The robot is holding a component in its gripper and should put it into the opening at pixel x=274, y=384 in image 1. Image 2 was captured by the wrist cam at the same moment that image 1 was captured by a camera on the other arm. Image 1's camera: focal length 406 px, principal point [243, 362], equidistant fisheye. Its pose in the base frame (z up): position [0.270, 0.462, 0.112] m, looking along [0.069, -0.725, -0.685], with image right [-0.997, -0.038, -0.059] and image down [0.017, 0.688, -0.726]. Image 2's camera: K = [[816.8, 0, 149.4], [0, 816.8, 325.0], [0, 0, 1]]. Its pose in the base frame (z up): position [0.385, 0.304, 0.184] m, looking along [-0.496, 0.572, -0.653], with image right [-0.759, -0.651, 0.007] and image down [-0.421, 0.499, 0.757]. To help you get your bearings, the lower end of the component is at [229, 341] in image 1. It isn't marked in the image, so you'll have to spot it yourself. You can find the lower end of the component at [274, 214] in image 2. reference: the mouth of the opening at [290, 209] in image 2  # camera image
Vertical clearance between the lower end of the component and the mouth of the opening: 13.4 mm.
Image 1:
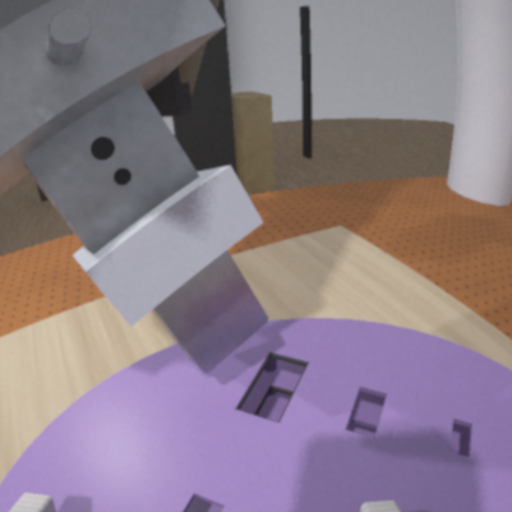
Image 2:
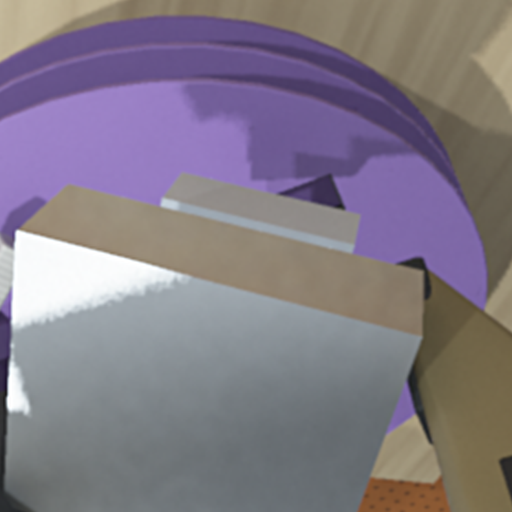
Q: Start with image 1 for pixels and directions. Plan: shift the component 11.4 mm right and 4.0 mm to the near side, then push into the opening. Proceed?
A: No. Tilt the component's back end 25 deg right and 5 deg to the near side, pivoting on its tip. Twist it 32 deg counterclockwise, as seen from its back end. Then make that move, and push it straight in.
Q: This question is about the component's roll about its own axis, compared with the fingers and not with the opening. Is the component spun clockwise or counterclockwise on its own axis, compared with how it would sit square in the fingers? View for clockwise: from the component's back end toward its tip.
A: Clockwise
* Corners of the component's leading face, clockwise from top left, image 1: [193, 361], [250, 312], [268, 321], [207, 374]
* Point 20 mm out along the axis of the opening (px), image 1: [273, 329]
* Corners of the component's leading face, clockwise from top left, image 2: [234, 184], [324, 206], [314, 244], [226, 222]
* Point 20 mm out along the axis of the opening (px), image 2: [301, 265]
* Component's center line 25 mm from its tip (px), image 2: [255, 260]
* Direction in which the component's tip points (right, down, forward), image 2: [0.29, -0.48, 0.83]
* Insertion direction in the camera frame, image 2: [-0.01, -0.76, 0.65]
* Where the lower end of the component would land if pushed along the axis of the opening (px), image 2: [268, 177]
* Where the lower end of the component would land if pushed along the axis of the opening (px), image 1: [233, 376]
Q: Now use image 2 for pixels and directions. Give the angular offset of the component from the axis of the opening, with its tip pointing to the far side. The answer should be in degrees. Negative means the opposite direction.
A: 22
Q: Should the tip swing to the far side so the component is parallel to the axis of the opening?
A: No
